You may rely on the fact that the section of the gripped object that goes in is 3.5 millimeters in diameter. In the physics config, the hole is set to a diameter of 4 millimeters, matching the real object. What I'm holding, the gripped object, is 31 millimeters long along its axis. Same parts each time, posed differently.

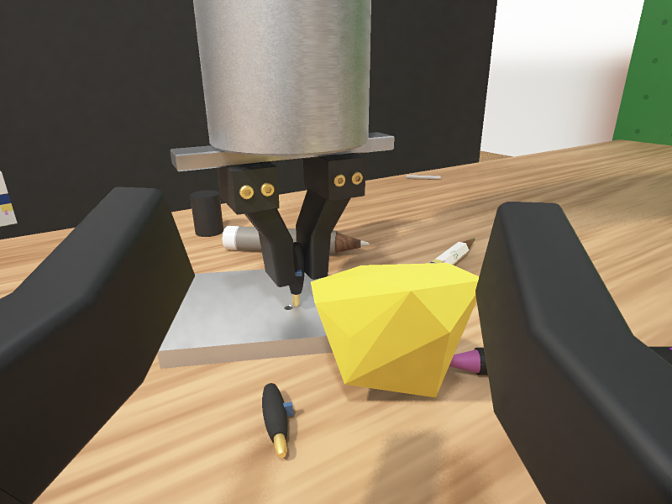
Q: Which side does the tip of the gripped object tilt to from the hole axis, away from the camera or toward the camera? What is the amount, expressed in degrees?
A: toward, 1.1 degrees

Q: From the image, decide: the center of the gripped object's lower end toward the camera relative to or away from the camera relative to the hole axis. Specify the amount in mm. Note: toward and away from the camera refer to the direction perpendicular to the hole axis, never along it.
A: away, 1.3 mm
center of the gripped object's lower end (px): (296, 305)
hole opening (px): (288, 307)
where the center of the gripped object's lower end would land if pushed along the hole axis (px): (296, 305)

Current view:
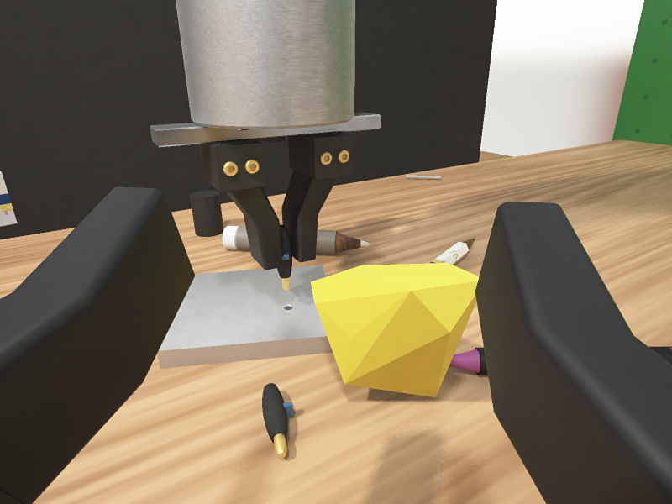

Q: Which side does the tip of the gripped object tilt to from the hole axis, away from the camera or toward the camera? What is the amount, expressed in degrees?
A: away, 0.8 degrees

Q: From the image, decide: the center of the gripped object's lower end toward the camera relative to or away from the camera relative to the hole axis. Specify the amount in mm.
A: away, 1.1 mm
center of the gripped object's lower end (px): (286, 289)
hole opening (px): (288, 307)
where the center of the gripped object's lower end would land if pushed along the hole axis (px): (287, 306)
